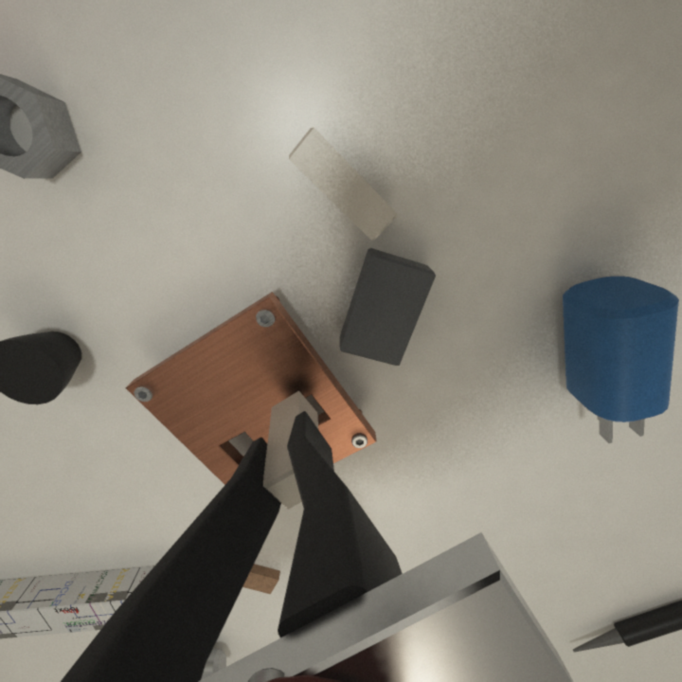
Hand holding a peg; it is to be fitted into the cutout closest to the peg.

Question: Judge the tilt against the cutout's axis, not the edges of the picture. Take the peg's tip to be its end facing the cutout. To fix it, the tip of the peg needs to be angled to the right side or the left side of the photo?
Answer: It needs to be angled to the right side.

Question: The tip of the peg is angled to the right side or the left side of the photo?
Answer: It is angled to the left side.

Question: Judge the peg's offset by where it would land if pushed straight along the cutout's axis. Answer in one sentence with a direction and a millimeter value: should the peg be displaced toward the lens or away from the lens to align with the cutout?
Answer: It should be displaced 7 mm away from the lens.

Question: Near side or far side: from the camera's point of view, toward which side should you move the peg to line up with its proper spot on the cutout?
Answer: Far side

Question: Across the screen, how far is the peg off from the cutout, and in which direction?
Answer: 5 mm to the left

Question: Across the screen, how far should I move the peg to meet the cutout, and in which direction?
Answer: 5 mm to the right

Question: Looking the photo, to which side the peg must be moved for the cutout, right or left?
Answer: Right
